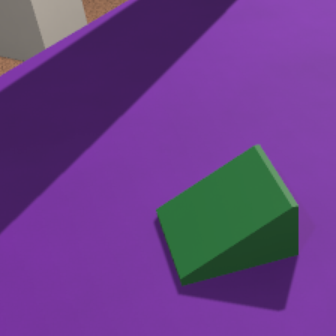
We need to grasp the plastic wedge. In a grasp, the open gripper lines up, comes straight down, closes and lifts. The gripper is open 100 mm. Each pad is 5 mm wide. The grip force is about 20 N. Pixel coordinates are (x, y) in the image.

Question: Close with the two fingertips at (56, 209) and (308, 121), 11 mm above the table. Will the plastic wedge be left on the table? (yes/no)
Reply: yes
